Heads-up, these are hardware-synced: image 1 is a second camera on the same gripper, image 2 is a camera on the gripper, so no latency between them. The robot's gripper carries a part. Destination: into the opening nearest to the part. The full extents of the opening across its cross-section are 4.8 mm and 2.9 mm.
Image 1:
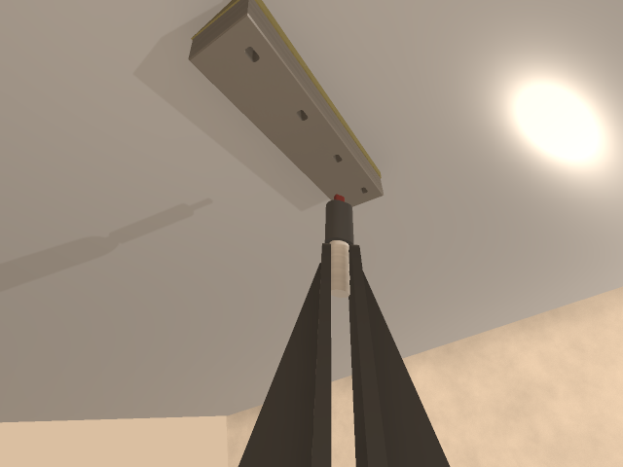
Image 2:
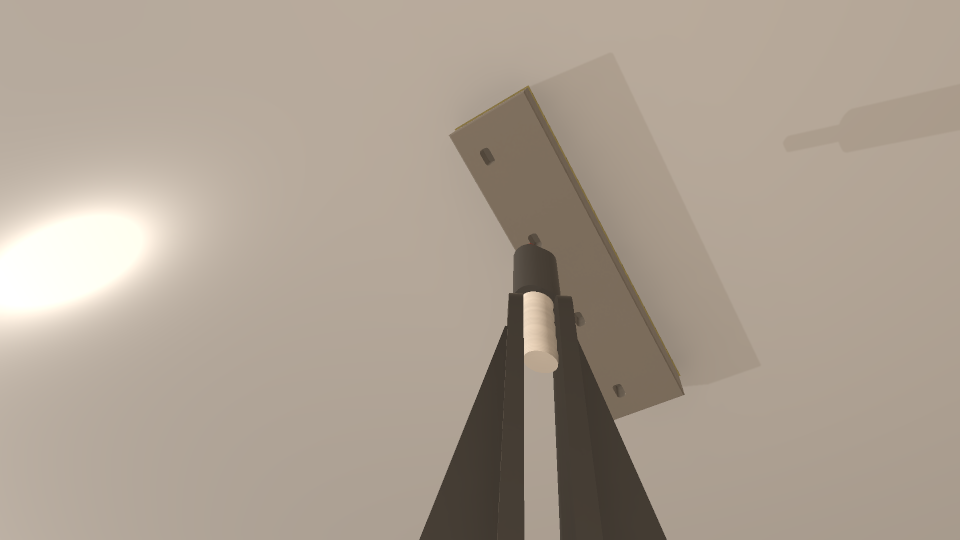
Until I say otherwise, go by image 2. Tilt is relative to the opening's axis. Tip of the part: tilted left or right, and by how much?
Left by 7°

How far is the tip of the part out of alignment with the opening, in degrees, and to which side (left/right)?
7 degrees, left

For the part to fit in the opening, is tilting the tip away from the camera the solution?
Yes

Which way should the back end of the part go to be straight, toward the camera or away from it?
Toward the camera, by 8°.

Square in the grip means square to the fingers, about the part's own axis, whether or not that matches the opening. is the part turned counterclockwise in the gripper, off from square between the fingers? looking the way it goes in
no

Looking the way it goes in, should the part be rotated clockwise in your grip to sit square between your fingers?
No

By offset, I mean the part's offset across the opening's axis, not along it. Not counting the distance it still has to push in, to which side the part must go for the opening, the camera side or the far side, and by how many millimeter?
To the far side, 4.0 mm.

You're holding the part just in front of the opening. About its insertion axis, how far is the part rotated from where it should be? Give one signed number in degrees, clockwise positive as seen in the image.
-33°

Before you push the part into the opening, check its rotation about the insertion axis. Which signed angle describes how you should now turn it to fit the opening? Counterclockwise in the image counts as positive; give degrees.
-33°
